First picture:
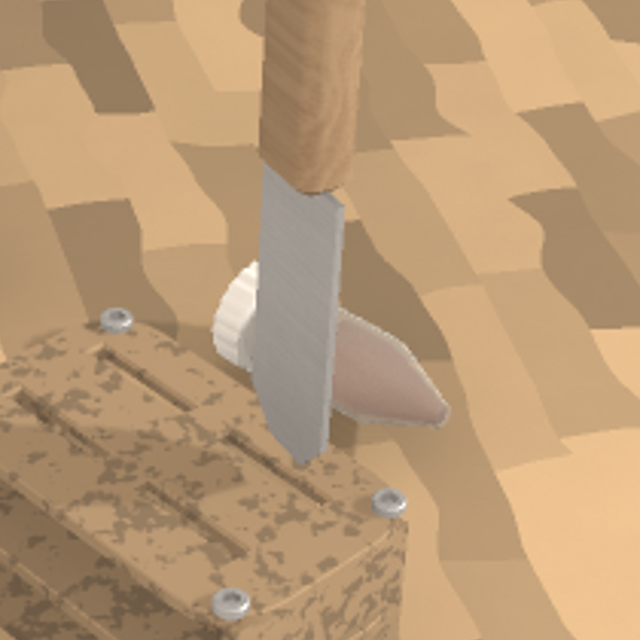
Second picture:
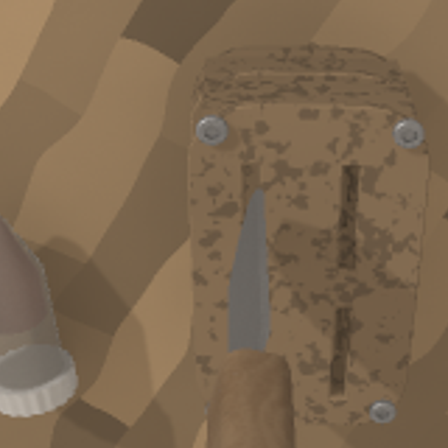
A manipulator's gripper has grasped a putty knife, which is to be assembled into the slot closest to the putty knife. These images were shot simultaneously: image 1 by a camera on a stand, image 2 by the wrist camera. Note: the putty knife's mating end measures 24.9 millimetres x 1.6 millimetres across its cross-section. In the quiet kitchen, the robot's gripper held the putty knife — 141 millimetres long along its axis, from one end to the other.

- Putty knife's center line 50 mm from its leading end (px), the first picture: [300, 227]
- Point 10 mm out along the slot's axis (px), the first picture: [274, 425]
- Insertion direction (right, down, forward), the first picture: [-0.06, 0.88, 0.47]
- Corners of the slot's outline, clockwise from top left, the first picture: [217, 438], [229, 431], [328, 498], [316, 505]
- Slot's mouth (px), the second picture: [252, 219]
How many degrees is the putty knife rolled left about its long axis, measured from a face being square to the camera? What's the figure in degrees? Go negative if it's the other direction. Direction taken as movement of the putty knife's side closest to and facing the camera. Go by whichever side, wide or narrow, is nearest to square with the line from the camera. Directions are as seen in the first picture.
-33.4
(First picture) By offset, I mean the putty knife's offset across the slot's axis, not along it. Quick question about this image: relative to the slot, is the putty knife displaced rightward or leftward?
It's displaced rightward.
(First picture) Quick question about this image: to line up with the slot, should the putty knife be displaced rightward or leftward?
It should be displaced leftward.
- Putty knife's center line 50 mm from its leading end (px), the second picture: [247, 349]
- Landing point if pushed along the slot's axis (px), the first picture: [285, 468]
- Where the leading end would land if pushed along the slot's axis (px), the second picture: [245, 212]
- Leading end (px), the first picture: [286, 448]
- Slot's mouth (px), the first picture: [272, 467]
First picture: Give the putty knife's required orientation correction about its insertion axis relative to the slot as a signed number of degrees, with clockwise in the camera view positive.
-13.8°
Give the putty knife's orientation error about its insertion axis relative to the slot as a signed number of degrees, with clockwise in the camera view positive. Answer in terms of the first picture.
13.8°
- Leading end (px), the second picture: [245, 222]
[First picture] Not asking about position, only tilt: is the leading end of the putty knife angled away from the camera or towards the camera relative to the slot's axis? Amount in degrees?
0.0°
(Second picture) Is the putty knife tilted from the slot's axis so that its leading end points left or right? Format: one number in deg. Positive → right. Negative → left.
0.0
